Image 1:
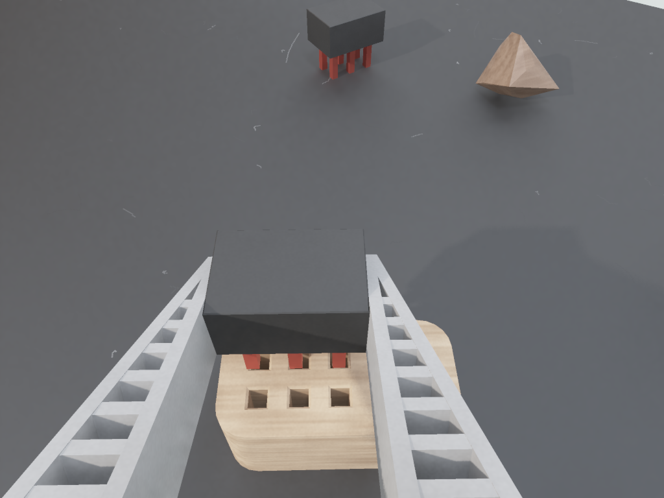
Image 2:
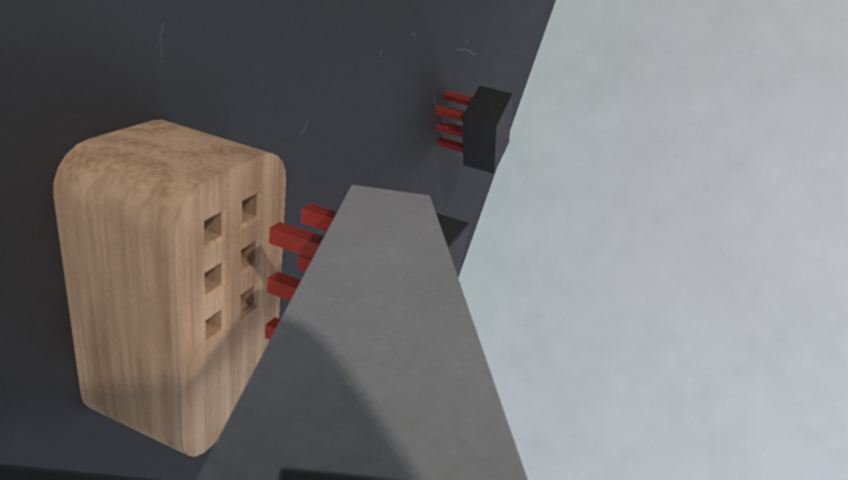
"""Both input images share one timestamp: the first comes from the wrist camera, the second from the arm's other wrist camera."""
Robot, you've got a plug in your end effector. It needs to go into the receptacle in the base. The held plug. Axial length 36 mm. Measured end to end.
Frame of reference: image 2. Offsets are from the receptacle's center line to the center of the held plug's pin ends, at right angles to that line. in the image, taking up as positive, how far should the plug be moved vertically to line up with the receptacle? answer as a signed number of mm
-3.7 mm

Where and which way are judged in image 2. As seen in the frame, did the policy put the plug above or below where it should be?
Above

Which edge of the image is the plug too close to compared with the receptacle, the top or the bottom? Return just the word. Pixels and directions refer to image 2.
top

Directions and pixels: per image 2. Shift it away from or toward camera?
Toward
